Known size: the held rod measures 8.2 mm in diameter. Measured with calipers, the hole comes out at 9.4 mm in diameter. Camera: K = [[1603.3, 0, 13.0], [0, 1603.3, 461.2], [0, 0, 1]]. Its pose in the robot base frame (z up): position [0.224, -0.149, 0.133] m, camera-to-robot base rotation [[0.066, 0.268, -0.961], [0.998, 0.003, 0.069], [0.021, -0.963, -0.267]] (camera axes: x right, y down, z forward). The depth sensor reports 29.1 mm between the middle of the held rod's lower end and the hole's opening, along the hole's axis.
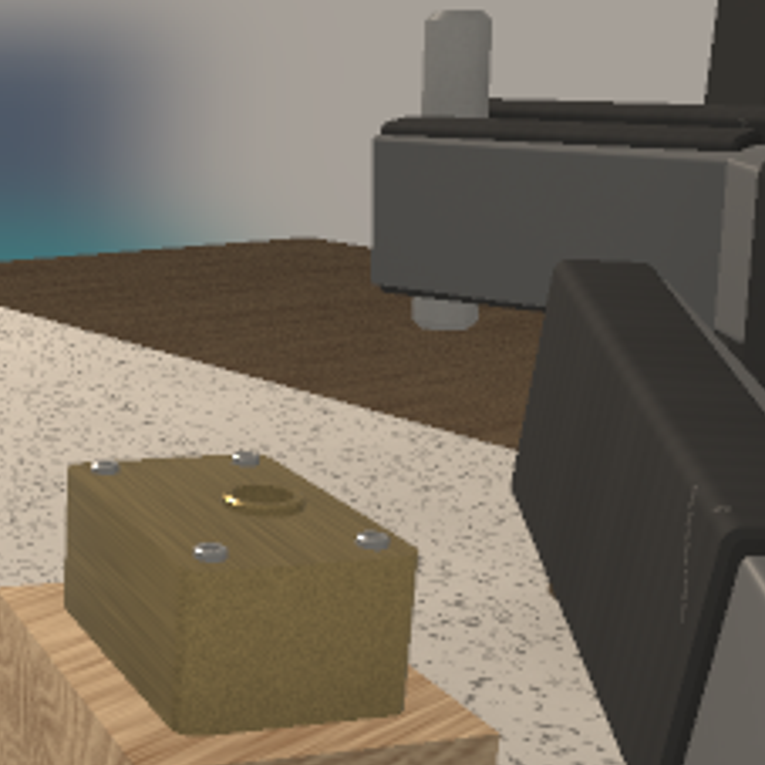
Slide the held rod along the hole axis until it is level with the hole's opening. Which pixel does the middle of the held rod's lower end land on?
[424, 538]

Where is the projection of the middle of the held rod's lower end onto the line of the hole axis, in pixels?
[276, 299]

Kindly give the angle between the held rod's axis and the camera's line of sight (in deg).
82.2°

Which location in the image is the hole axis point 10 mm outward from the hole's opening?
[268, 428]

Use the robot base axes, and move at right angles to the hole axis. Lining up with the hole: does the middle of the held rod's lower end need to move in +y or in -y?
-y

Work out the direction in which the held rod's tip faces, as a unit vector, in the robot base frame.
[0.05, 0.03, -1.00]

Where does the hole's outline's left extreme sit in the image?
[231, 491]

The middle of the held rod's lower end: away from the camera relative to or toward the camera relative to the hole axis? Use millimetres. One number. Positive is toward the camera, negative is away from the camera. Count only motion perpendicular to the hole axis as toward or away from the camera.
15

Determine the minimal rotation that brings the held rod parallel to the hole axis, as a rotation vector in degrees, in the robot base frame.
[-2, 3, 0]

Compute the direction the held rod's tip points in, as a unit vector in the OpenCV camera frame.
[0.01, 0.98, 0.22]

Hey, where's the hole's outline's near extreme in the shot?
[261, 502]

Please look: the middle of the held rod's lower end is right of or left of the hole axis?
right

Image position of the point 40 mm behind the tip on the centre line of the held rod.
[459, 11]

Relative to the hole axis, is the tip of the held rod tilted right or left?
right

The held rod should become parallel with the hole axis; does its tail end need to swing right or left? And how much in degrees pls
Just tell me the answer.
right, 2.6°

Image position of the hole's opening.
[263, 494]

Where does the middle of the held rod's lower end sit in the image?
[444, 327]
